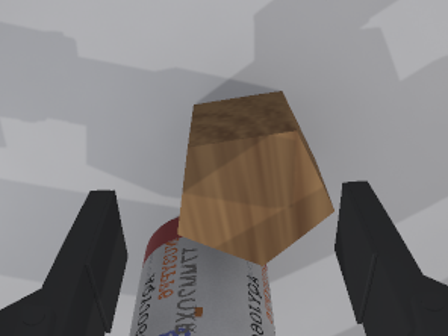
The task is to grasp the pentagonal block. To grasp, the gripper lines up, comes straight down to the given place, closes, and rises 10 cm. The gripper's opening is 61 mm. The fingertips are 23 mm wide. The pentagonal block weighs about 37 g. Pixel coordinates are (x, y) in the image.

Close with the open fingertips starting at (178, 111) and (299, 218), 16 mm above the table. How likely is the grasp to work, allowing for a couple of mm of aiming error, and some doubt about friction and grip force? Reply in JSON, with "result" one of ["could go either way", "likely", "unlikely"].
{"result": "likely"}
